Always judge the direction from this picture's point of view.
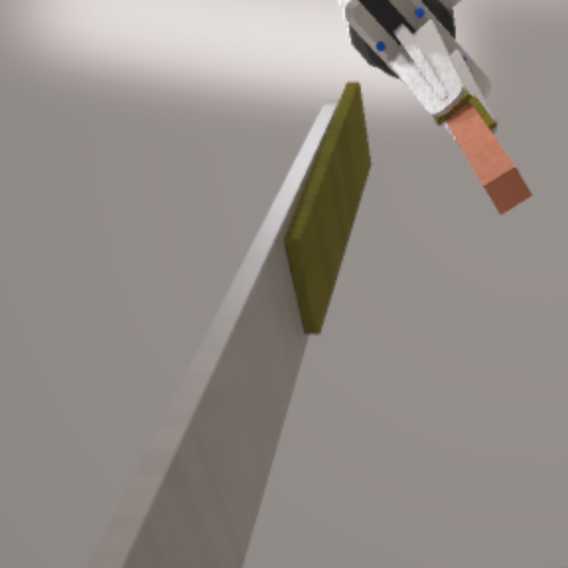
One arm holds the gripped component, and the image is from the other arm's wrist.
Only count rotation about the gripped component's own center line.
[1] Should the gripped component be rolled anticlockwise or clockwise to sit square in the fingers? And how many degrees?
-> Anticlockwise, 11°
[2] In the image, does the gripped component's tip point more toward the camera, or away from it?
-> Toward
